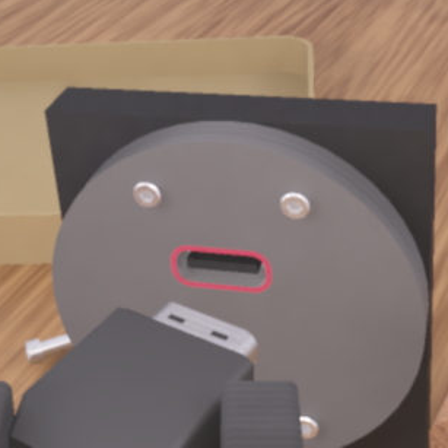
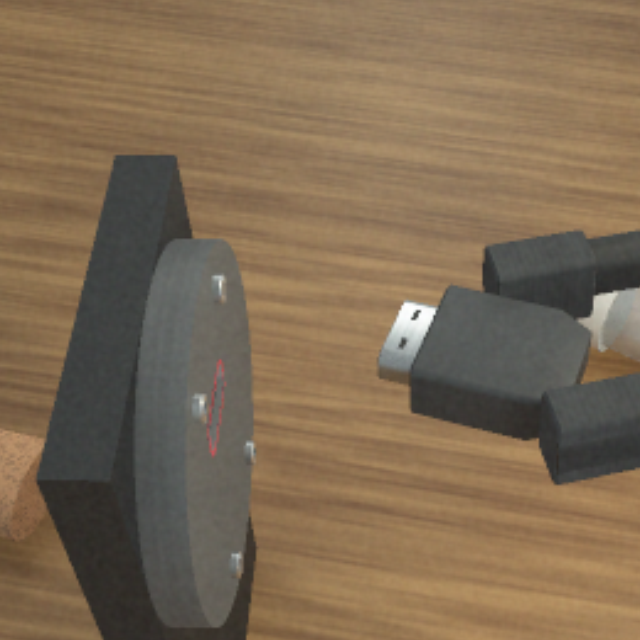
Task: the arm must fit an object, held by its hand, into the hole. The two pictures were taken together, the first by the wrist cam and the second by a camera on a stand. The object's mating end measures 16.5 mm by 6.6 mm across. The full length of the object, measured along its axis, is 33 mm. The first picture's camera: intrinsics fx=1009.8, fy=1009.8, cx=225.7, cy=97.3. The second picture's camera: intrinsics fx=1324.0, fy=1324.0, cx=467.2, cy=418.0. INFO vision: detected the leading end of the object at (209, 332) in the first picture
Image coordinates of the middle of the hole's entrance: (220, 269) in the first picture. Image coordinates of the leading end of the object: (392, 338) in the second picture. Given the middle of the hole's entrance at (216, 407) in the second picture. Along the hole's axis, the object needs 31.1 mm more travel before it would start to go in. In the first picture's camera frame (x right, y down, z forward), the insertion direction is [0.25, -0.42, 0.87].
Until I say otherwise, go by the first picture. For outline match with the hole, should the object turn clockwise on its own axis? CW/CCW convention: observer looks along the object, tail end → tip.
no
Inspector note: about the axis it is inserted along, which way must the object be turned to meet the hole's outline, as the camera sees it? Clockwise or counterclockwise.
counterclockwise
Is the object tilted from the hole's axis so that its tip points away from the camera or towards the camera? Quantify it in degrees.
towards, 7°
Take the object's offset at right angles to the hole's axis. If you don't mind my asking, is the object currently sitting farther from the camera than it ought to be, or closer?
closer
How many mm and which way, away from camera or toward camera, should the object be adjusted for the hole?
13 mm away from the camera.
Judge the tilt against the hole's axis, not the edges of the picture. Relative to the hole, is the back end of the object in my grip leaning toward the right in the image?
No
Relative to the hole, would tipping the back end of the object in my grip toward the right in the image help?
Yes
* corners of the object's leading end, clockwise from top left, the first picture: (162, 297), (258, 333), (258, 369), (164, 332)
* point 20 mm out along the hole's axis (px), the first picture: (189, 338)
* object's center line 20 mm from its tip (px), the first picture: (129, 418)
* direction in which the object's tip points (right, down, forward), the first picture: [0.52, -0.39, 0.76]
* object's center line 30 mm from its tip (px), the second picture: (559, 377)
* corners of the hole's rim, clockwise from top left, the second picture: (219, 358), (224, 382), (213, 456), (208, 433)
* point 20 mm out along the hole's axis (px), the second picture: (329, 408)
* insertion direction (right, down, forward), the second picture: [-1.00, -0.01, -0.01]
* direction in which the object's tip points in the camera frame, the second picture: [-0.96, -0.23, 0.16]
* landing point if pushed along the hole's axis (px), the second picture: (213, 336)
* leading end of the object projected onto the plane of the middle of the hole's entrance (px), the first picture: (257, 221)
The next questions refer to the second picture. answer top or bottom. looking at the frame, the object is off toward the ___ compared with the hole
top
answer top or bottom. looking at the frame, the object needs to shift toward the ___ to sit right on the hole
bottom
